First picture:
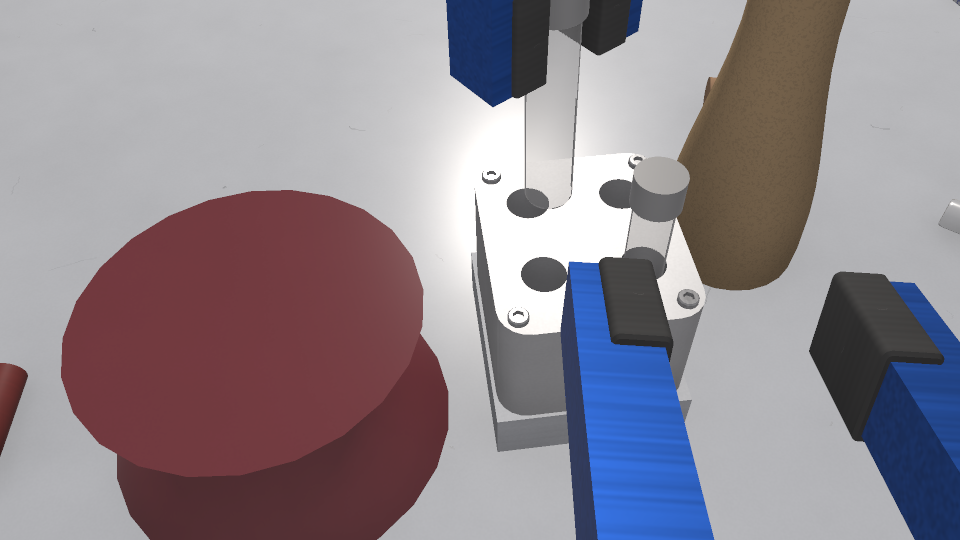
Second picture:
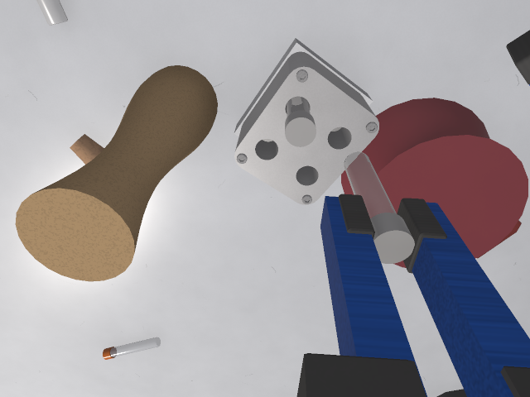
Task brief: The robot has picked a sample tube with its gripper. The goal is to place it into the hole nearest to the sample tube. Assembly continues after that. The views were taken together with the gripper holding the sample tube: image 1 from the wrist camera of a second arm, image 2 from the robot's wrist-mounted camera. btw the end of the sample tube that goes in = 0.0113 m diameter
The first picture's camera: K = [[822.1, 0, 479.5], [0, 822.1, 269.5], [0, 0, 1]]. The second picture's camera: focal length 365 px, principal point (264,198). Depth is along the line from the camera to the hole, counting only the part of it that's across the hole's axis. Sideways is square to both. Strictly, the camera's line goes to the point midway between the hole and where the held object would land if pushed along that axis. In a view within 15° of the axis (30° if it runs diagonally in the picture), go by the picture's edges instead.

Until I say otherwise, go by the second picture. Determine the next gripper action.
Shift the sample tube 3 mm left and 1 mm farther from the camera. Then push it straight in.
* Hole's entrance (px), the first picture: (543,274)
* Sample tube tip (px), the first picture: (548,194)
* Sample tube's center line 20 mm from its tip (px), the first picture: (550,129)
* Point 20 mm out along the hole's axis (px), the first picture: (547,223)
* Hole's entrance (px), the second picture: (339,138)
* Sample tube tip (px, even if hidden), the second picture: (356,162)
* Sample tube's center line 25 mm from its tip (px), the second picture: (368,191)
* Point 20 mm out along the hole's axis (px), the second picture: (345,154)
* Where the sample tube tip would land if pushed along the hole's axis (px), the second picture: (345,134)
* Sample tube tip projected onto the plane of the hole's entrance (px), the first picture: (542,283)

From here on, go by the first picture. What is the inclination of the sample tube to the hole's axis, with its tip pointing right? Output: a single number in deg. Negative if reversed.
1
